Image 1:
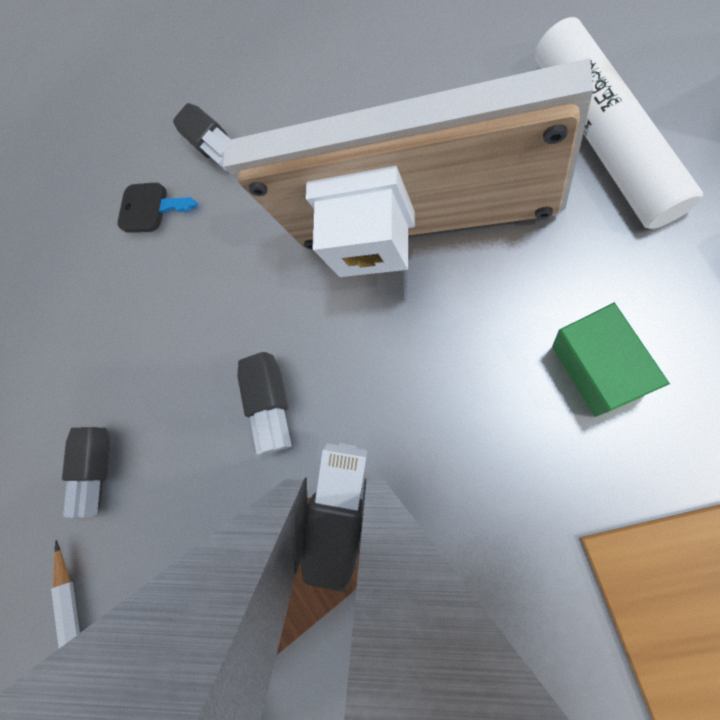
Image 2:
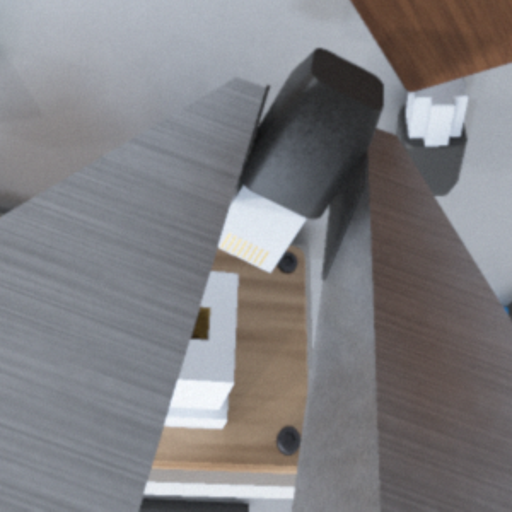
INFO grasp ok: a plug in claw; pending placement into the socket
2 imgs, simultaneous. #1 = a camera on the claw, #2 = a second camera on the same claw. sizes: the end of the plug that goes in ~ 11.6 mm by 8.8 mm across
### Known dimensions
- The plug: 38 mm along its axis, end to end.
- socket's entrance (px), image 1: (362, 260)
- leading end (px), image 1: (345, 450)
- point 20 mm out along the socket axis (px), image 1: (362, 320)
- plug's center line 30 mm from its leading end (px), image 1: (330, 552)
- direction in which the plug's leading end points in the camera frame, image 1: [0.15, -0.98, -0.13]
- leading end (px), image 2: (242, 244)
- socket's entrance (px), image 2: (183, 321)
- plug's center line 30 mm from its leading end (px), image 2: (325, 114)
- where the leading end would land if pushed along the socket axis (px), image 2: (181, 377)
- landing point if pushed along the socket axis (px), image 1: (348, 245)
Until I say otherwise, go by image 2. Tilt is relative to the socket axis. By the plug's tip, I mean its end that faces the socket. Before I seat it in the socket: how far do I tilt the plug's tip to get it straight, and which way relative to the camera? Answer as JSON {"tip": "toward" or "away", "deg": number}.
{"tip": "away", "deg": 19}
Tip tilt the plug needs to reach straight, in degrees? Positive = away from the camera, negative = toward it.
+19°
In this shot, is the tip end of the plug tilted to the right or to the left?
It's tilted to the left.
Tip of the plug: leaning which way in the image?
Left
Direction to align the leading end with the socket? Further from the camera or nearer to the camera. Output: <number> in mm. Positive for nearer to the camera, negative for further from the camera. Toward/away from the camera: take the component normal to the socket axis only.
-10.4
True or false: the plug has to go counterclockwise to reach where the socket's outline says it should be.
True.
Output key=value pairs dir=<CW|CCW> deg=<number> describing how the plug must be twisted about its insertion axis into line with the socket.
dir=CCW deg=15
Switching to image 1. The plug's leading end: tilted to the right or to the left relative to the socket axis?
right
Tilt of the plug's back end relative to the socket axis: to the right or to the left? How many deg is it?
left, 8°
